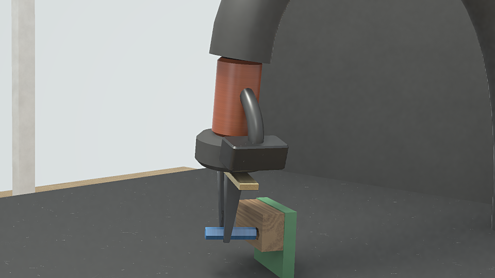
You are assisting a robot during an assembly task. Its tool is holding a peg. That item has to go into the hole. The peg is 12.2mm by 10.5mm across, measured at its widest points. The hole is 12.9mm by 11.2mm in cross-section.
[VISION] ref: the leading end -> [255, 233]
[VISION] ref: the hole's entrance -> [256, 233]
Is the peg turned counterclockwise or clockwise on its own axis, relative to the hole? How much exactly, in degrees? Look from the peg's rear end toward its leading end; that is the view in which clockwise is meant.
Hard to tell from this view: somewhere between 18 degrees clockwise and 19 degrees counterclockwise. A closer look or another angle would help.
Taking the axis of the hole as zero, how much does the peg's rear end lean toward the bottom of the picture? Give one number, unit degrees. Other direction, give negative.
-4
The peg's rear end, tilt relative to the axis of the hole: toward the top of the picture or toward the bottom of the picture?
up
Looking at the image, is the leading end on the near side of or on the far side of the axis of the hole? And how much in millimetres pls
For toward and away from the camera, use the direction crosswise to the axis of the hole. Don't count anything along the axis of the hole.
Hard to tell from this view: probably between 9 mm to the near side and 3 mm to the far side. A closer look or another angle would help.
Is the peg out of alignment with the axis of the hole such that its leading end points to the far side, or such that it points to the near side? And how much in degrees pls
12 degrees to the near side
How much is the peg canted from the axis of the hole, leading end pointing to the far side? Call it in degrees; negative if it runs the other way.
-12
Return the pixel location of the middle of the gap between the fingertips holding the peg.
[224, 239]
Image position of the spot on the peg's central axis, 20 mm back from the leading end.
[235, 233]
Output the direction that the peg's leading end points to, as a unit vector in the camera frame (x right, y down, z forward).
[0.99, 0.03, 0.16]
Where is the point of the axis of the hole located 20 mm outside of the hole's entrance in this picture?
[237, 234]
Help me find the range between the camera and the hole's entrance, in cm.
63.6 cm
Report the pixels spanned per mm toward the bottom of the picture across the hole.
1.0
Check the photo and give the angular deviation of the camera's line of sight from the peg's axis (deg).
80
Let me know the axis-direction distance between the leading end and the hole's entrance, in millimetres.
1
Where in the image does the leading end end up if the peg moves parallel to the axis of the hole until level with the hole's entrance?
[256, 233]
